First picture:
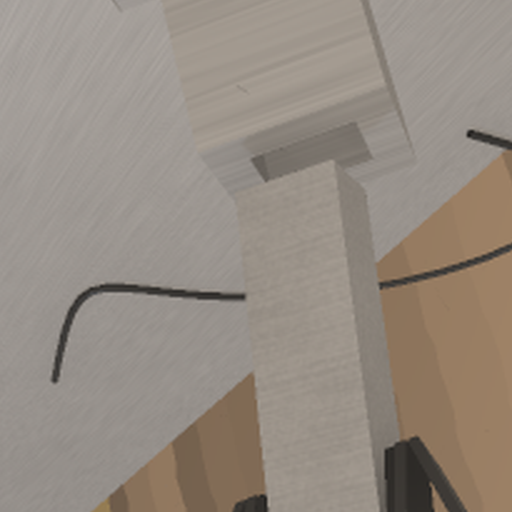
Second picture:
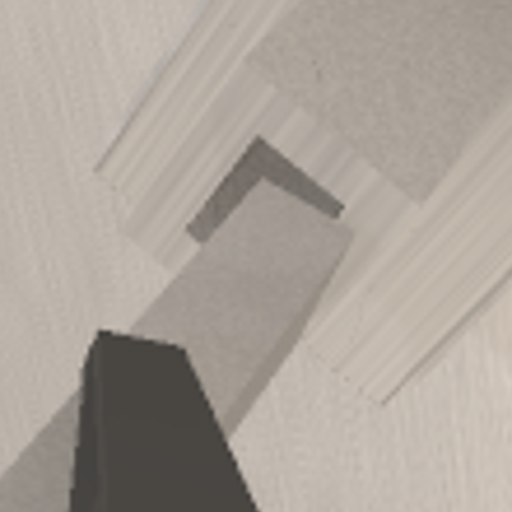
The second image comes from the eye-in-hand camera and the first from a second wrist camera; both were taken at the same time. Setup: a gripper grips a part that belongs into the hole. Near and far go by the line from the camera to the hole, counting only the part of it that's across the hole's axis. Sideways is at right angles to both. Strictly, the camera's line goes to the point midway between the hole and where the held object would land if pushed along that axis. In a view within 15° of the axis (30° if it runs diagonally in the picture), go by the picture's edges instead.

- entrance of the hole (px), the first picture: (313, 159)
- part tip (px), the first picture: (301, 191)
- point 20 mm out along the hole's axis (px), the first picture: (345, 281)
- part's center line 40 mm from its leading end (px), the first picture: (334, 464)
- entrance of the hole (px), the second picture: (262, 219)
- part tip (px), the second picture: (279, 263)
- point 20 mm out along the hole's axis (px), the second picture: (179, 317)
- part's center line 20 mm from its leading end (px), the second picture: (208, 353)
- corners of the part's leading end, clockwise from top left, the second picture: (262, 177), (357, 231), (295, 346), (204, 293)
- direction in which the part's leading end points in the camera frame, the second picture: [0.38, -0.47, 0.80]
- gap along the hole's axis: 6.7 mm
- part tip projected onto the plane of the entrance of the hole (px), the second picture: (304, 231)
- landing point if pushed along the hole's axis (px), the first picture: (290, 150)
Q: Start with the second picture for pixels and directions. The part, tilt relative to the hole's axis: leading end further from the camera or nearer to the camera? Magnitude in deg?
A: further, 7 degrees
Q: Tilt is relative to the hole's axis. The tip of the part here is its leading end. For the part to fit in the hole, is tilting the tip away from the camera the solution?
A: No
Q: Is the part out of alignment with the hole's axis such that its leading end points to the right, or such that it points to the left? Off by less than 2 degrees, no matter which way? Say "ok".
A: ok
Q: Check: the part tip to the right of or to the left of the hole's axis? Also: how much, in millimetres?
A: right, 4.2 mm
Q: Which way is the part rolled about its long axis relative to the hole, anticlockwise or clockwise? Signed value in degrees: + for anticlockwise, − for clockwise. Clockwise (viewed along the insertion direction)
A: 11
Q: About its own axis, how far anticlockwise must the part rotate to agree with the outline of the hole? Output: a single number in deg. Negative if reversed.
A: -11
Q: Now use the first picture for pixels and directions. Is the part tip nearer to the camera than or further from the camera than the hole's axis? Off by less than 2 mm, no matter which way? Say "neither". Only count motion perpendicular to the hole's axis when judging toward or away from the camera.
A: nearer
